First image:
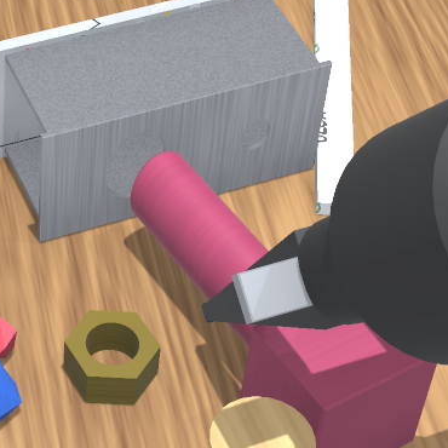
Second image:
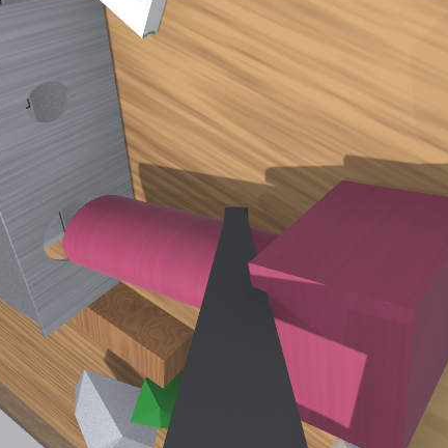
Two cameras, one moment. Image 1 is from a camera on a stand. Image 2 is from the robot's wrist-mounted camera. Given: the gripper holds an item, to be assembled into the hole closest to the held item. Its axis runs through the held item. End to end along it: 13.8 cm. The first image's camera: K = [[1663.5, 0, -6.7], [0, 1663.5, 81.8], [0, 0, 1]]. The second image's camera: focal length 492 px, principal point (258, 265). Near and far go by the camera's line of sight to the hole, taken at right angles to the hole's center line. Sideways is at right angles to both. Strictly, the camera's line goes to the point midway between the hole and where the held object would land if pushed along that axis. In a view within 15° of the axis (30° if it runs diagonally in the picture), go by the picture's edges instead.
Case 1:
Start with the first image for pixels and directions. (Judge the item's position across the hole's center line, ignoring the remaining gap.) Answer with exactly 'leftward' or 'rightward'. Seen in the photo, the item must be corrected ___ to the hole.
leftward
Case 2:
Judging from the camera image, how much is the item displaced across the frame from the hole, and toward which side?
4 mm toward the right
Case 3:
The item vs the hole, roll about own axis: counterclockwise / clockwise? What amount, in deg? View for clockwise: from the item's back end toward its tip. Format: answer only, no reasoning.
1° clockwise
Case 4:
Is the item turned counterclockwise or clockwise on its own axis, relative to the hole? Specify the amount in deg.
1° clockwise
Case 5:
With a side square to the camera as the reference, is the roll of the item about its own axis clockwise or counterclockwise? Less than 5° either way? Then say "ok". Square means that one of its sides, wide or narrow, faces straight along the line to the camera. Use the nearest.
clockwise
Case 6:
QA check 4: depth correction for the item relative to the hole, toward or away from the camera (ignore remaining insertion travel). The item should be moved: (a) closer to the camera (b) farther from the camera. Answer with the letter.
a
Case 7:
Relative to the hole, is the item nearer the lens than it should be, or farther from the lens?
Farther
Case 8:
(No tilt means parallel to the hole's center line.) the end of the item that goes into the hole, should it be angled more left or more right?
right
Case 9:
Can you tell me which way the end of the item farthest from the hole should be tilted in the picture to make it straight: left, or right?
Left
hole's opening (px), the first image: (135, 165)
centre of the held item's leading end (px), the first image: (156, 183)
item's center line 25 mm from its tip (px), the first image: (191, 222)
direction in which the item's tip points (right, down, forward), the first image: [-0.49, -0.59, 0.64]
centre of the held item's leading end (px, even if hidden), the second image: (99, 229)
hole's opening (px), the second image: (80, 228)
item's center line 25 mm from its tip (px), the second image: (142, 242)
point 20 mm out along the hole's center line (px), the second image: (114, 244)
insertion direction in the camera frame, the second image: [-0.84, -0.37, 0.40]
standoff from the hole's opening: 12 mm
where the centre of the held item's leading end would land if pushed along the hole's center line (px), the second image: (79, 219)
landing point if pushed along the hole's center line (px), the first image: (144, 163)
